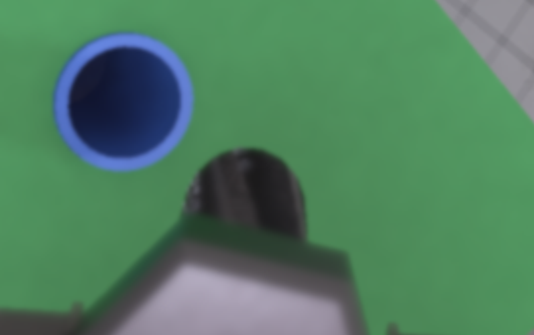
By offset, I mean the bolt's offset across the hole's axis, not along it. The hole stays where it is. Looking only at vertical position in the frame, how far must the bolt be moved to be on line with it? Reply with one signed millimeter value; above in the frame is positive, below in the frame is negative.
+7 mm

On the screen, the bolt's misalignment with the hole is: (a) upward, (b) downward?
(b) downward

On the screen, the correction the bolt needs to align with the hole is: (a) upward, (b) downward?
(a) upward

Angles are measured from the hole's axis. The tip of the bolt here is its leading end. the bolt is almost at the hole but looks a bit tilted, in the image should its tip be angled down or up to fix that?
its tip should be angled up.

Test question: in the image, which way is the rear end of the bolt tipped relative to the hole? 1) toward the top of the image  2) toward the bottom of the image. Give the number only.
1

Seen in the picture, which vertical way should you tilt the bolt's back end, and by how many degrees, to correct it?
Down, 2°

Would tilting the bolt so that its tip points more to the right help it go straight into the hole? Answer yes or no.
no

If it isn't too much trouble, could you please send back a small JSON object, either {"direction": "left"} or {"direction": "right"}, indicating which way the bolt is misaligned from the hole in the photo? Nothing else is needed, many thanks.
{"direction": "right"}

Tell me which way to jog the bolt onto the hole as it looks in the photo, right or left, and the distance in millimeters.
Left, 6 millimeters

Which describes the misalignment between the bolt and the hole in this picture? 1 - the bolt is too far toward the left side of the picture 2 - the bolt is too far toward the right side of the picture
2
